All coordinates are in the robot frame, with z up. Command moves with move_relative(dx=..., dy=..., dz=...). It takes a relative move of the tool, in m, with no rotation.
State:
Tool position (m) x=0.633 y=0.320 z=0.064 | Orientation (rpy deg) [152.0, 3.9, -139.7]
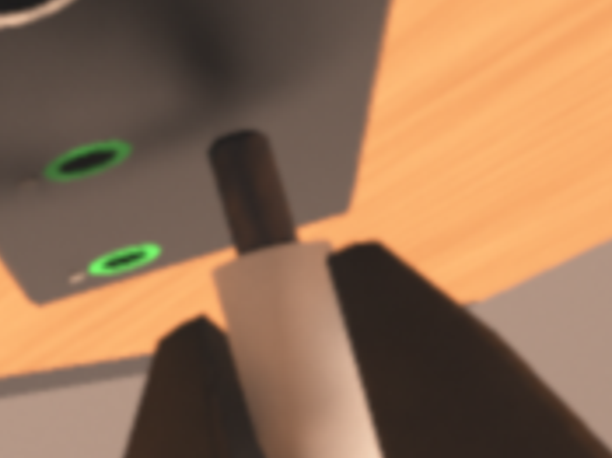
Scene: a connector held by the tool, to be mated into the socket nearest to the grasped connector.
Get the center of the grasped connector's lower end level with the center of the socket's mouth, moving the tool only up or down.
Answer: move_relative(dx=0.000, dy=0.000, dz=-0.002)
